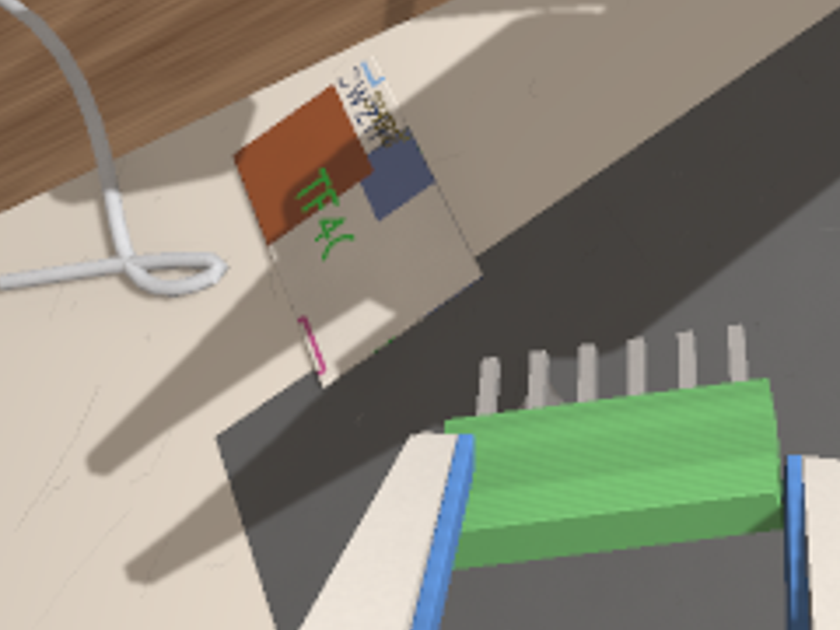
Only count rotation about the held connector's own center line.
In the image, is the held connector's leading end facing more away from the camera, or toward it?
Away
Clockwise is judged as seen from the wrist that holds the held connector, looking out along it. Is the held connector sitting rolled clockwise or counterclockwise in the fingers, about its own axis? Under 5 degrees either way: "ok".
Counterclockwise
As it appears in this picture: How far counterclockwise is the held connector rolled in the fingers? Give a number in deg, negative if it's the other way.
12
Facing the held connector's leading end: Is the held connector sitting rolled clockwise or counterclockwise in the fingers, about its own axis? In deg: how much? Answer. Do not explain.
Clockwise, 12 degrees
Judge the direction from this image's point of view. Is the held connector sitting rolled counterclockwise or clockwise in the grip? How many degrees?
Counterclockwise, 12 degrees
